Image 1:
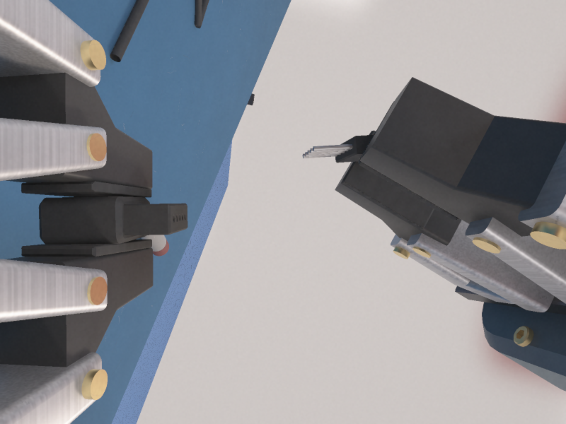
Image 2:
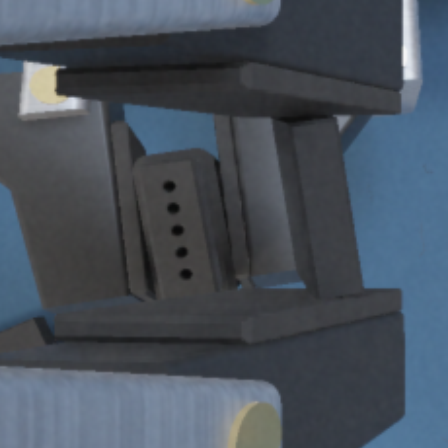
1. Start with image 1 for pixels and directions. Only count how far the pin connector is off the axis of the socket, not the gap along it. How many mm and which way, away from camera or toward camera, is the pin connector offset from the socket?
1.8 mm toward the camera.
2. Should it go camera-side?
No.
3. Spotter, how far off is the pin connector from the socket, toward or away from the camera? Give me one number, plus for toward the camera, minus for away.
+1.8 mm
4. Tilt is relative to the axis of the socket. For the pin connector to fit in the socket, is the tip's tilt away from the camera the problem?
No
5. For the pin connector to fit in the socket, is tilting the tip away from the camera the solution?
Yes
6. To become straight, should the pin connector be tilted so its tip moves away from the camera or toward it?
It should be tilted so its tip moves away from the camera.
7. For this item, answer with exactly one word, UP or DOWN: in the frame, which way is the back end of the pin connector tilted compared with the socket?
UP
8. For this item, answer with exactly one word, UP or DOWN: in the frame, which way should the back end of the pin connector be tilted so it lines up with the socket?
DOWN
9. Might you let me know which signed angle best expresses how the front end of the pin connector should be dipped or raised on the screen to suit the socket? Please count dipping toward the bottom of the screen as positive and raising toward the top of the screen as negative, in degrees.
-3°
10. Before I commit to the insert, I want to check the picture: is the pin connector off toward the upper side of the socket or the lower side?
It's off toward the upper side in the picture.
